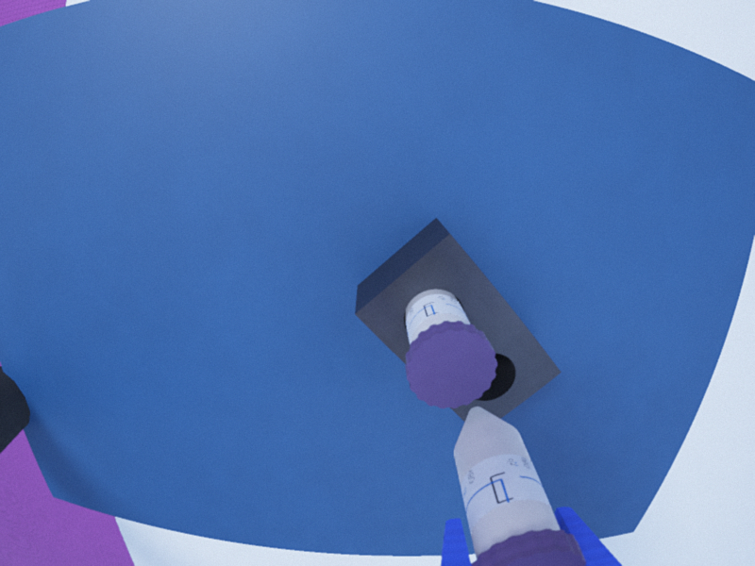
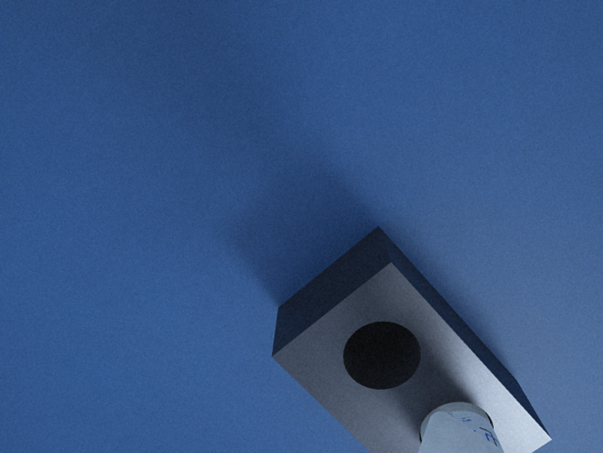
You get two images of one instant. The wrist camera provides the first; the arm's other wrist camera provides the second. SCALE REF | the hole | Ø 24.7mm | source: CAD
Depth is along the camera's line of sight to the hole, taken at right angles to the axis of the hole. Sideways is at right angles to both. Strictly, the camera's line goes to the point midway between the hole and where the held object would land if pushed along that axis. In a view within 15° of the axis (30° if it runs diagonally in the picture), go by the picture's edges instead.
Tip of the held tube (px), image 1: (476, 412)
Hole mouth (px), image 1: (489, 377)
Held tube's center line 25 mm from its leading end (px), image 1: (490, 456)
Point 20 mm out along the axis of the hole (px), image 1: (501, 403)
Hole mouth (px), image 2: (381, 356)
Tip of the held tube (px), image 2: (440, 420)
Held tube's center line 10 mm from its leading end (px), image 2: (449, 445)
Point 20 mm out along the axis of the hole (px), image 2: (389, 393)
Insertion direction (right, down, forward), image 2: [0.02, -0.32, 0.95]
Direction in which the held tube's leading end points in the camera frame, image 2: [0.00, -0.32, 0.95]
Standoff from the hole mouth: 28.6 mm
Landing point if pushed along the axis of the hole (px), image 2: (421, 363)
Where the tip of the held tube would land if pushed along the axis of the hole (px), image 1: (462, 374)
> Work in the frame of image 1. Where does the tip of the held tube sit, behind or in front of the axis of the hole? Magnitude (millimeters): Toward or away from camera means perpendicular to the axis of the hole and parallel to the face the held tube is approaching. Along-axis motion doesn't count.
7.4 mm in front
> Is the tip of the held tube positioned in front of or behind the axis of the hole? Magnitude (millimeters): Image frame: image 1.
7.4 mm in front
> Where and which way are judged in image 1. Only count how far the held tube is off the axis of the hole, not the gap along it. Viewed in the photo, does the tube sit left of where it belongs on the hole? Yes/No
Yes
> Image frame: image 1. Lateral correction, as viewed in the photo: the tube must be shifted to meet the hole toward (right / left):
Right
